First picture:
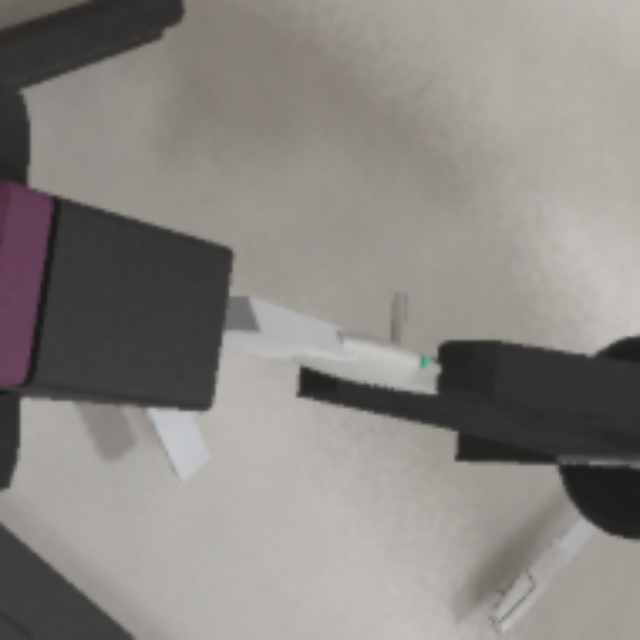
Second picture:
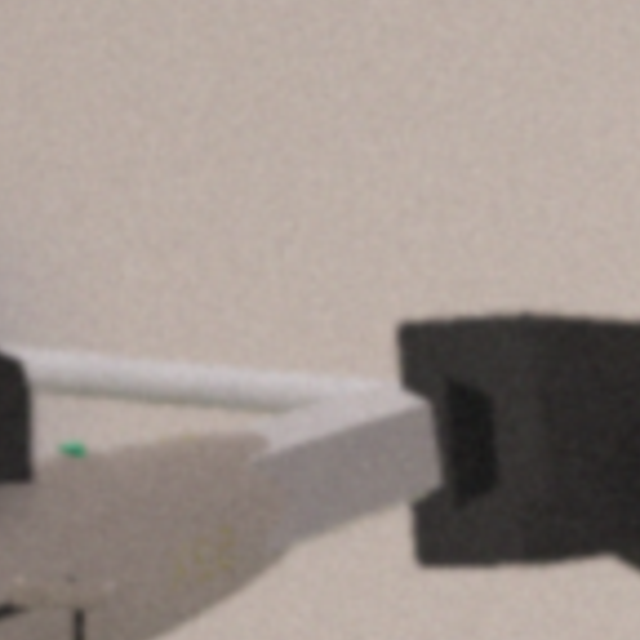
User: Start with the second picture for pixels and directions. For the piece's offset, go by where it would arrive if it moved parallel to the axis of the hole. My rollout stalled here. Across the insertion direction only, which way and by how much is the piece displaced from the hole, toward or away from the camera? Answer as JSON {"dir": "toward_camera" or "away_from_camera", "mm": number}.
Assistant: {"dir": "toward_camera", "mm": 3}
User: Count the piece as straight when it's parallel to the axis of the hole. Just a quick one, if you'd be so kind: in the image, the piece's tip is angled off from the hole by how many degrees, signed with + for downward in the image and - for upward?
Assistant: -10.4°
